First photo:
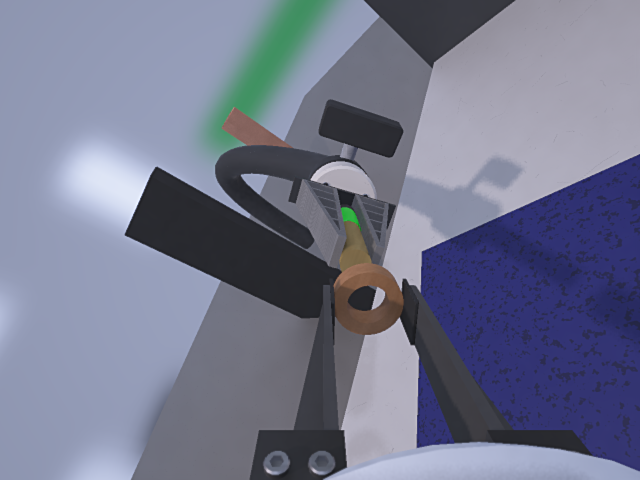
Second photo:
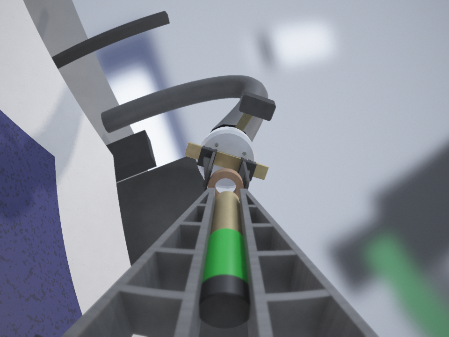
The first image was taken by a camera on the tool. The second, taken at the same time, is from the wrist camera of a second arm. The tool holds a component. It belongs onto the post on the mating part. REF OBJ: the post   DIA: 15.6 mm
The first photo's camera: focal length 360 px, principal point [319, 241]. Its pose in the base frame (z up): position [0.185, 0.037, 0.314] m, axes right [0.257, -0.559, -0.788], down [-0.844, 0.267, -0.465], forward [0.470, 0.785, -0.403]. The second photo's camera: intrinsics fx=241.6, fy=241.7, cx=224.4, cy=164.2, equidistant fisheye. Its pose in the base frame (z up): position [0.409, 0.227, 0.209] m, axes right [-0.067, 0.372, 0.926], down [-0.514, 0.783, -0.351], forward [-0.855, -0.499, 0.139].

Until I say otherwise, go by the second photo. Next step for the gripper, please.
Move the component 1.5 mm to the right and 0.6 mm nearer to the camera. Then push it straight on.
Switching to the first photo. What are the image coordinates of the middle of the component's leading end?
[365, 293]
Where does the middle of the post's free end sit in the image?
[355, 264]
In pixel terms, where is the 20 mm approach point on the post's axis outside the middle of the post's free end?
[360, 282]
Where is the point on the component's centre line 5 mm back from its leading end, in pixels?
[366, 299]
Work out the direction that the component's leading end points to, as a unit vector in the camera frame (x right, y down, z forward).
[0.00, -0.32, 0.95]
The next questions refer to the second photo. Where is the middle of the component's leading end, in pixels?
[225, 188]
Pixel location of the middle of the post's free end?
[227, 202]
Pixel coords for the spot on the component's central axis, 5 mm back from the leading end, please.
[225, 186]
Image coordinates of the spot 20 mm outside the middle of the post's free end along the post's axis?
[227, 191]
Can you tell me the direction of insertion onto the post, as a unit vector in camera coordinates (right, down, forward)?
[-0.02, 0.23, -0.97]
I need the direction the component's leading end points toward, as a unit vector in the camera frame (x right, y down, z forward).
[-0.02, 0.23, -0.97]
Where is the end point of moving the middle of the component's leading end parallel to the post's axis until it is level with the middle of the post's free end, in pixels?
[224, 202]
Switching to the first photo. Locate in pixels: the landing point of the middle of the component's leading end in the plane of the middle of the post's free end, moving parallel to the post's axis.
[358, 266]
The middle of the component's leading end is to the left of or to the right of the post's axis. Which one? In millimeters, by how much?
right, 0.9 mm
